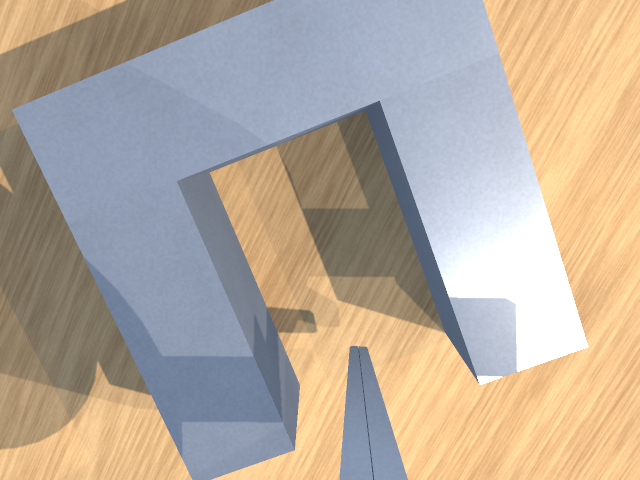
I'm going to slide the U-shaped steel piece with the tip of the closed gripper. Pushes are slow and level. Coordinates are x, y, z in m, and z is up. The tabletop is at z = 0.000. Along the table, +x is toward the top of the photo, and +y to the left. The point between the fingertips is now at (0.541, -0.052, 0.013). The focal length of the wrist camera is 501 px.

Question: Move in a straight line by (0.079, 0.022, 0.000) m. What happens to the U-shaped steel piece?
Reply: It slides along with almost no turn.

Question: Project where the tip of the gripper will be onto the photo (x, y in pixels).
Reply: (264, 21)
